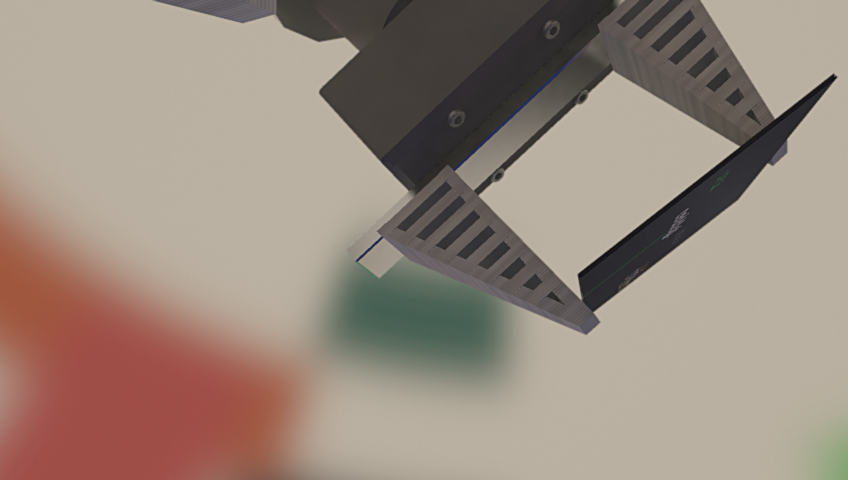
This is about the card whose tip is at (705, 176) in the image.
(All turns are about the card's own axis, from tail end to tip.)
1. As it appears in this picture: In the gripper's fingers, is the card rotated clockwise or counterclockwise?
Clockwise
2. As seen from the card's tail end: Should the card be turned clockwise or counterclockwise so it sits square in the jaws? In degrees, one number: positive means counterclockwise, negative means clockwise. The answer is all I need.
-4.3
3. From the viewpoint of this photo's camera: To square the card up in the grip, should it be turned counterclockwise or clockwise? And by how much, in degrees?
Counterclockwise, 4.3 degrees
